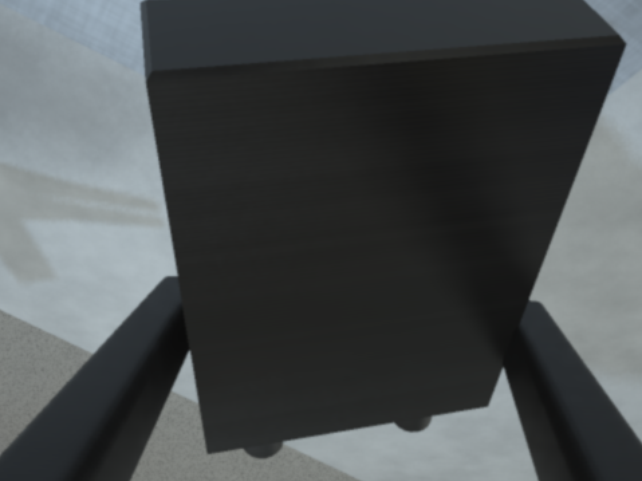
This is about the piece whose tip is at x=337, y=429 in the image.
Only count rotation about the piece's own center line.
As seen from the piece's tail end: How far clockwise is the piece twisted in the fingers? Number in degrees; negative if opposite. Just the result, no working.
-17

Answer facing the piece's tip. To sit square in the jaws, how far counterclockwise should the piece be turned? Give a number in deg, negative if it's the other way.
+17

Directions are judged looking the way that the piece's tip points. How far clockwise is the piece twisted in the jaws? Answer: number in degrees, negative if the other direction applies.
-17

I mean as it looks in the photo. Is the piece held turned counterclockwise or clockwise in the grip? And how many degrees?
counterclockwise, 17°
